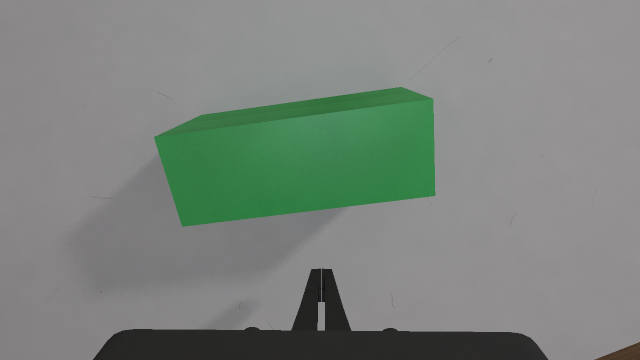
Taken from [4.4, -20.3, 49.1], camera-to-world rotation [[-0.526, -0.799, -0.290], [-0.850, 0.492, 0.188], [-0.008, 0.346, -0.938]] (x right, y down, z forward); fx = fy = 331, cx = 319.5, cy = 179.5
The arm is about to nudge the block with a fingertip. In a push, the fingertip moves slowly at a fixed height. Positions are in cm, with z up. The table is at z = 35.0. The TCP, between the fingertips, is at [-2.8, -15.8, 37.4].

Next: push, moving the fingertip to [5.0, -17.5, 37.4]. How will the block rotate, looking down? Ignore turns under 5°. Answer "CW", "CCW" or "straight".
CW
